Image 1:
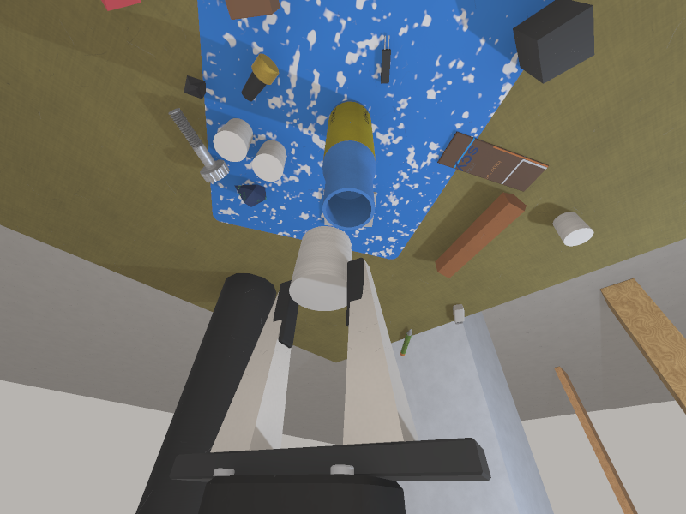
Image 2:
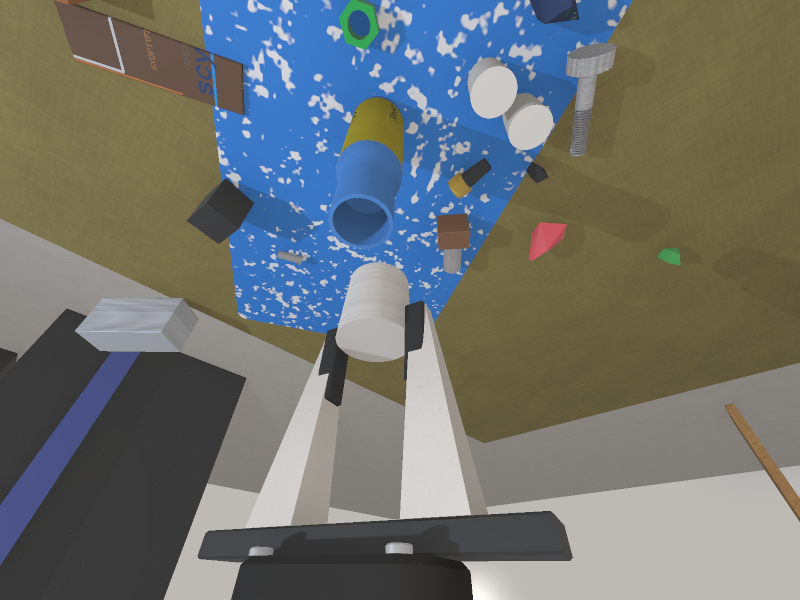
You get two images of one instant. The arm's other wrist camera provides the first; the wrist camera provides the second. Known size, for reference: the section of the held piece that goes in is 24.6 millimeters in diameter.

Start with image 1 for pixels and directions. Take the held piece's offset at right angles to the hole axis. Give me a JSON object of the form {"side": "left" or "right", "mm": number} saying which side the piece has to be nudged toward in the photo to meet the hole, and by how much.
{"side": "right", "mm": 10.5}
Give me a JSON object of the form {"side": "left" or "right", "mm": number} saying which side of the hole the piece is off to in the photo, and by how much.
{"side": "left", "mm": 10.5}
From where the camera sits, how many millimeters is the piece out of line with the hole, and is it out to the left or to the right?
10.5 mm, to the left
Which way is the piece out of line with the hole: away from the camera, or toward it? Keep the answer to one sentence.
It is out of line toward the camera.
